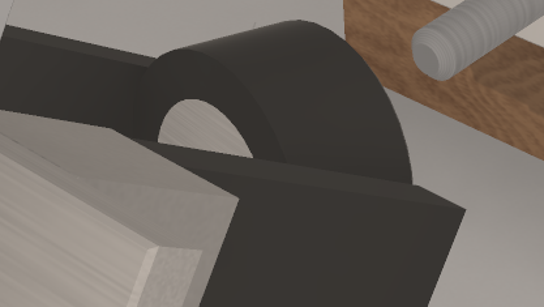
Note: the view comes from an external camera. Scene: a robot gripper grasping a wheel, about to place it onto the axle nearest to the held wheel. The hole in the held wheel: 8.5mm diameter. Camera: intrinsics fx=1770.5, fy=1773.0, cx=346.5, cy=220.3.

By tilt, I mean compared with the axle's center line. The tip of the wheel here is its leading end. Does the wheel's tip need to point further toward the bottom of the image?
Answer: No
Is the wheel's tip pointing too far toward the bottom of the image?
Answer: Yes
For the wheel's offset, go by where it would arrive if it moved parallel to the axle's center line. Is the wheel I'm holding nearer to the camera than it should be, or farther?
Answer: It's nearer than it should be.
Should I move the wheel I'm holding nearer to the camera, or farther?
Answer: I should move it farther.
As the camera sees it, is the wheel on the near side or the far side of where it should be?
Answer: the near side
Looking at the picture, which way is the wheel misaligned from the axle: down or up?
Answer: Down
